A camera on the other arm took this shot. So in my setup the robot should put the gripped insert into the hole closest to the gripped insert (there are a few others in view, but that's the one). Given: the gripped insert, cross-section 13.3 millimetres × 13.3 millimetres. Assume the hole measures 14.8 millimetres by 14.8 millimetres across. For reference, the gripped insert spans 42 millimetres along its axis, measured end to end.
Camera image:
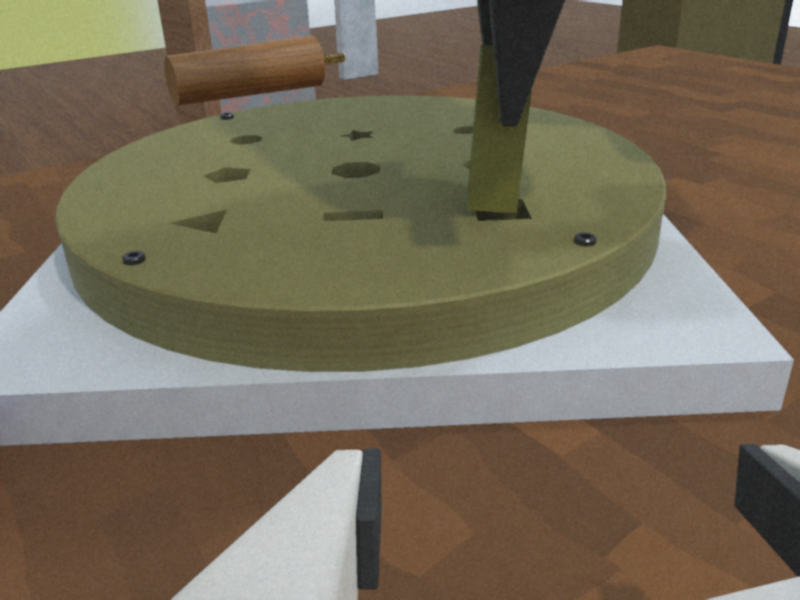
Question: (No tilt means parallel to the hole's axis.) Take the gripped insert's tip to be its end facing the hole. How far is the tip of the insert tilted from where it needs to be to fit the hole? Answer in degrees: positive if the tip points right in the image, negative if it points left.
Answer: -4°
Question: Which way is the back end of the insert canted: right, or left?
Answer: It's canted right.
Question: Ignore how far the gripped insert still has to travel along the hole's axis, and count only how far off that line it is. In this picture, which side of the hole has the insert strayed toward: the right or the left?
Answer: It has strayed toward the left.
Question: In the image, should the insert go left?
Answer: No
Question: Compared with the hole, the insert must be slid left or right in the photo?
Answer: Right
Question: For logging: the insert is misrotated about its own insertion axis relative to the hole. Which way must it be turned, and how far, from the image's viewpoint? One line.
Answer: counterclockwise 6 degrees
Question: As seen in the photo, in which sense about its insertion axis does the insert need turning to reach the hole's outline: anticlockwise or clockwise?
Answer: anticlockwise
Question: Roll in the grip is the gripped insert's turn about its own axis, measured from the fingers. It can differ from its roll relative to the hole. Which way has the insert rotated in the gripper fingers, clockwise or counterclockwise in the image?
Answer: Clockwise
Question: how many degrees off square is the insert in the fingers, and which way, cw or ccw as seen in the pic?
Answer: 6° cw
